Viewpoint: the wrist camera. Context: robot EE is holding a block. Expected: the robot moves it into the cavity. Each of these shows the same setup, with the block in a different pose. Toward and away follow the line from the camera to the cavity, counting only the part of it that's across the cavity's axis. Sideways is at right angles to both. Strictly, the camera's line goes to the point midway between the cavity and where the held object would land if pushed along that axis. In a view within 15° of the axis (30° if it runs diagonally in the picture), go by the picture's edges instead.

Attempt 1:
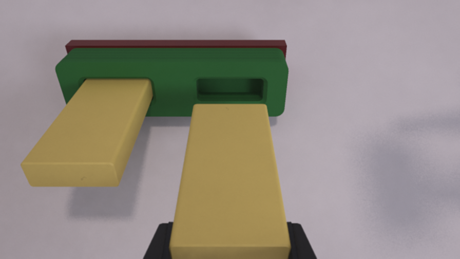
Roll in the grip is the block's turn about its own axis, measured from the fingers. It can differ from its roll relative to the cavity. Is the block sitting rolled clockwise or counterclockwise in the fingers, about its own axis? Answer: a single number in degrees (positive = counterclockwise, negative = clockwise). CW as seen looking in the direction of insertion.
0

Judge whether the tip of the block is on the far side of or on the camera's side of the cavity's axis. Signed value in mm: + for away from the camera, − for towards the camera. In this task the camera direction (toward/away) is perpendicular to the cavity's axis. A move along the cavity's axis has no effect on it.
0.0

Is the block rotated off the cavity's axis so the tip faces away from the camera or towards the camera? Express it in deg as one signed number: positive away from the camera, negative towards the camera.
0

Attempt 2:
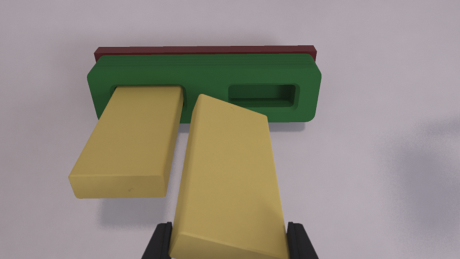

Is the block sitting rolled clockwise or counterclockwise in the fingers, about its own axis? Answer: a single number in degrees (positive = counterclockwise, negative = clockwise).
-21

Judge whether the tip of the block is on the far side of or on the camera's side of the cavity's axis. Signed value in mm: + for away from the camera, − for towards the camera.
-4.8

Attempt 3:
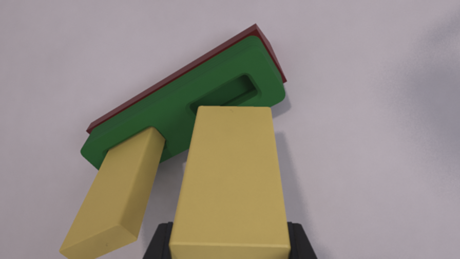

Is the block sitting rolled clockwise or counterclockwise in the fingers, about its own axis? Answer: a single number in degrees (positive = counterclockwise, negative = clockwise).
0

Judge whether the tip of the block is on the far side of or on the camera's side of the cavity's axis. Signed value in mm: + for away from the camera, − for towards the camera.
-0.6

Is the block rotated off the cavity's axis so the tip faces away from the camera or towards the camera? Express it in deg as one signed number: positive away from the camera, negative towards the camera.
1

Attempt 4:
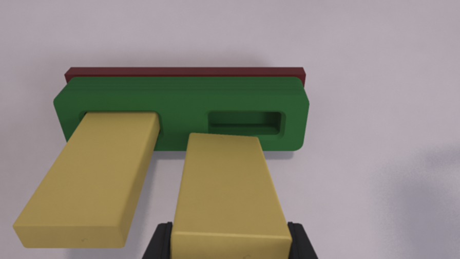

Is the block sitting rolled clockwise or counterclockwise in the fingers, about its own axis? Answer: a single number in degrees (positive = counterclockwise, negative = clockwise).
-5

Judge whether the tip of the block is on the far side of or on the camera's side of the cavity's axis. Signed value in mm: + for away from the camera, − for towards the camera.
10.7

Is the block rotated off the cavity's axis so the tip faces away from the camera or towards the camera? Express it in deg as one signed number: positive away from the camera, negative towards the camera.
14

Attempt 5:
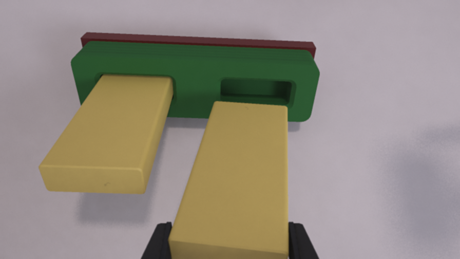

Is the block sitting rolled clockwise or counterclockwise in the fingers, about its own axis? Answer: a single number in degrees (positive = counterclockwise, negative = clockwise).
0

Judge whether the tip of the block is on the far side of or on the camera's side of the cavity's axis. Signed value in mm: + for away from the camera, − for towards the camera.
2.5

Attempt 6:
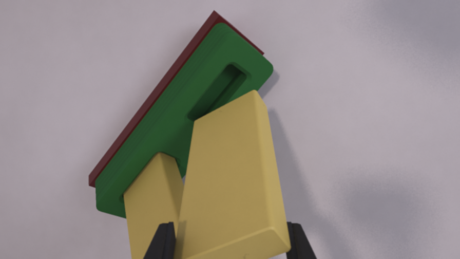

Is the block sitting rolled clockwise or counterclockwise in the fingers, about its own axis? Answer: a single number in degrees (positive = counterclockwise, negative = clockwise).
31

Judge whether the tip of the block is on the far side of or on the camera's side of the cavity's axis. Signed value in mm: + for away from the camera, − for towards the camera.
2.2

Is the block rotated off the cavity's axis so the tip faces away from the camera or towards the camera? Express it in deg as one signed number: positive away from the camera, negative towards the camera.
10

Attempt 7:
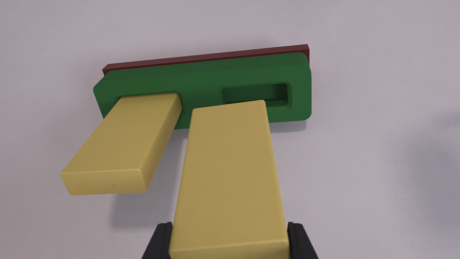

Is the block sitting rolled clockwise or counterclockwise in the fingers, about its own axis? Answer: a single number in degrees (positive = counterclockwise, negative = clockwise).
9

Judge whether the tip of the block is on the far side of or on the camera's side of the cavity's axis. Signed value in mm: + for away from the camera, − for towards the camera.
-2.3

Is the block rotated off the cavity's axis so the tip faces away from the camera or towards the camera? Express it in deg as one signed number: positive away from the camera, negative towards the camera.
-3

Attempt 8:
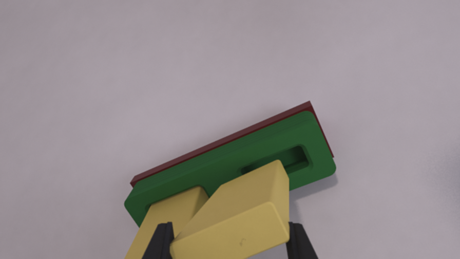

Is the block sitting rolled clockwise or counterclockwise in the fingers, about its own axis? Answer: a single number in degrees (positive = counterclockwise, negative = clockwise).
26

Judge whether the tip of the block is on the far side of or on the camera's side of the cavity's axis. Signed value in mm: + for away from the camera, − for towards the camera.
1.9

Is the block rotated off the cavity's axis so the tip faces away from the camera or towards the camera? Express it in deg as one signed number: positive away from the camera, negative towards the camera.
18
